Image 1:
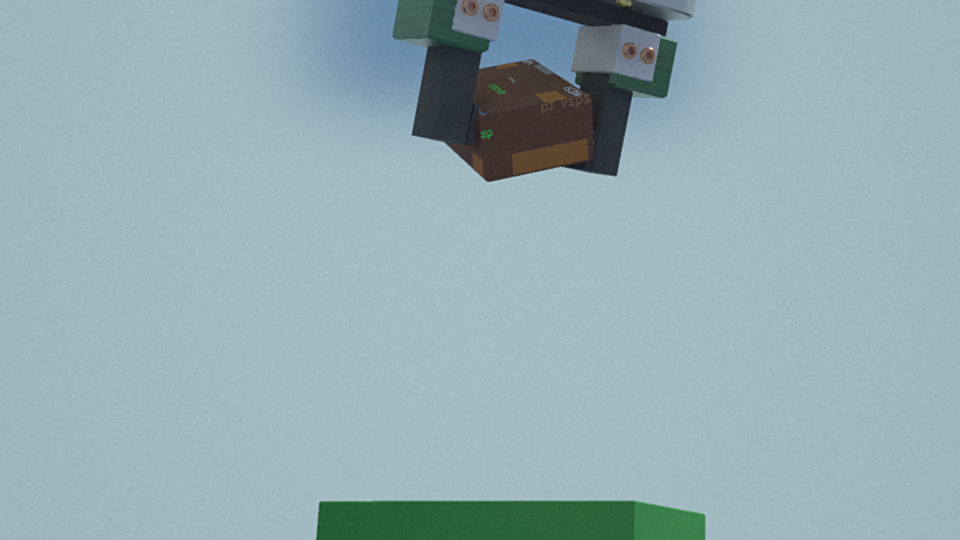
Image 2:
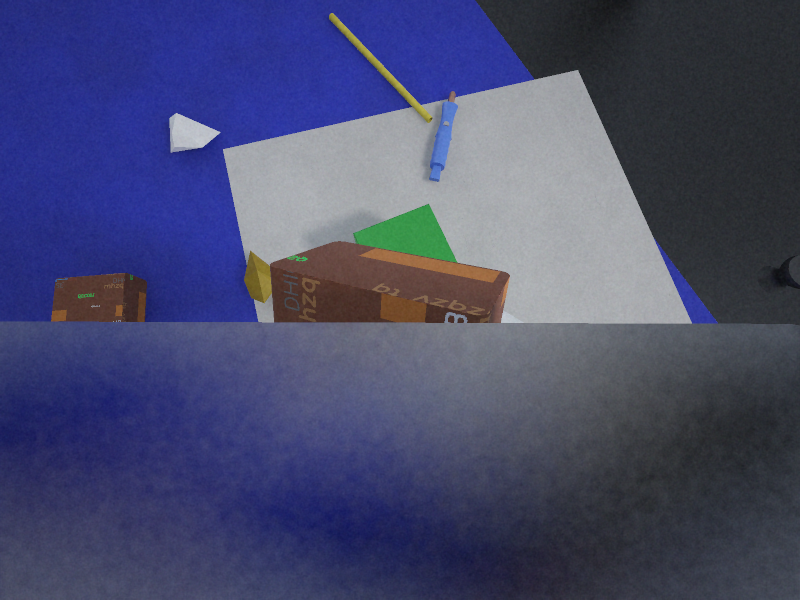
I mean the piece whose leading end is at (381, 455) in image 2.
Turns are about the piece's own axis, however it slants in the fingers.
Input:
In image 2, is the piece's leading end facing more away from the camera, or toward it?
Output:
Away

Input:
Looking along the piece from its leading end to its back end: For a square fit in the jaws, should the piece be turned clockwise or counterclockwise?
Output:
Clockwise
